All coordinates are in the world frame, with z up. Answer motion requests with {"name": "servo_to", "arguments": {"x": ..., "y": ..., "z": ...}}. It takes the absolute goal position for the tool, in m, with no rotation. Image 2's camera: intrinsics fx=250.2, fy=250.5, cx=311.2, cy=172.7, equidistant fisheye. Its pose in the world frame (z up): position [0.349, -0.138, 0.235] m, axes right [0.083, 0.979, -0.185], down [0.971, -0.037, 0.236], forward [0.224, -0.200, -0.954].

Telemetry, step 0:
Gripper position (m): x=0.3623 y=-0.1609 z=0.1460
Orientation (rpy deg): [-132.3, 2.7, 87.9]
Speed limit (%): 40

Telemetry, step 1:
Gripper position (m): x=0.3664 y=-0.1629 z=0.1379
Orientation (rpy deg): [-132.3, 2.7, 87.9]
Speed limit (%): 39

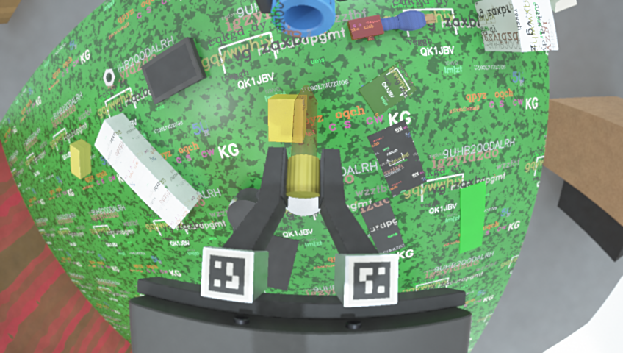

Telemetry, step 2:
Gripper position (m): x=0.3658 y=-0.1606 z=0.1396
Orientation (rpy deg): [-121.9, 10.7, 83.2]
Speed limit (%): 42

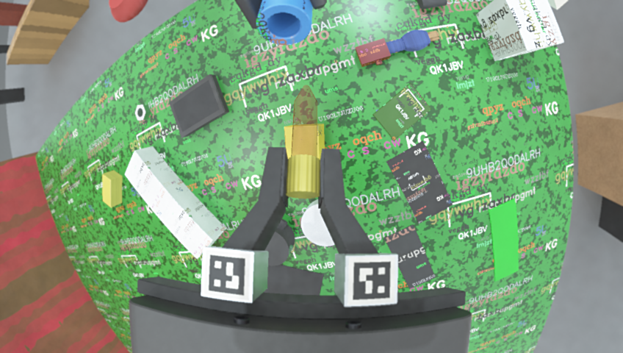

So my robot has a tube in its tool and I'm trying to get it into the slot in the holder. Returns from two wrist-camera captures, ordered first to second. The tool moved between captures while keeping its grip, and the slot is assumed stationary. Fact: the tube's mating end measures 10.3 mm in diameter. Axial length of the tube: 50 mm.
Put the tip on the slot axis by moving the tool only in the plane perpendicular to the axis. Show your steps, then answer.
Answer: Now at x=0.3658 y=-0.1606 z=0.1396
Move by x=-0.0182 y=-0.0009 z=0.0292
x: 0.3658 - 0.0182 = 0.3476
y: -0.1606 - 0.0009 = -0.1615
z: 0.1396 + 0.0292 = 0.1688
=> {"name": "servo_to", "arguments": {"x": 0.3476, "y": -0.1615, "z": 0.1688}}

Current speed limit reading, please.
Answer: 42%
